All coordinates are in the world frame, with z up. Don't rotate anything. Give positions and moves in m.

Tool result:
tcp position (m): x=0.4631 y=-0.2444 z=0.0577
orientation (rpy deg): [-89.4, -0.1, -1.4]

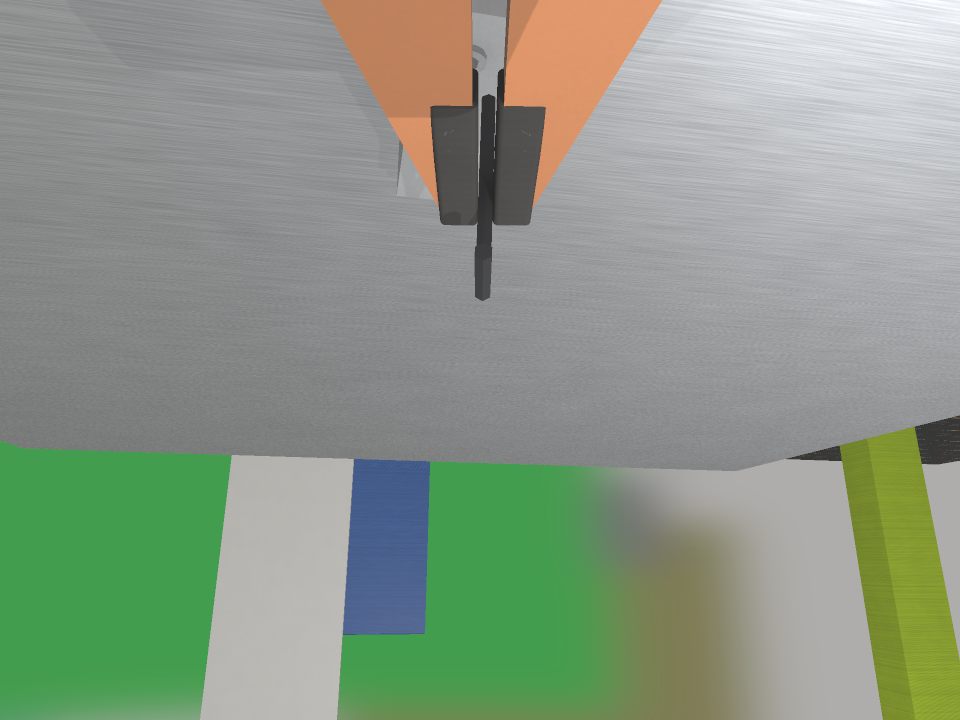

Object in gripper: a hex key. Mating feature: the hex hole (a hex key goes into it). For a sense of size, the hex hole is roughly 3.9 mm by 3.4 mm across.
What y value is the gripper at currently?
-0.2444
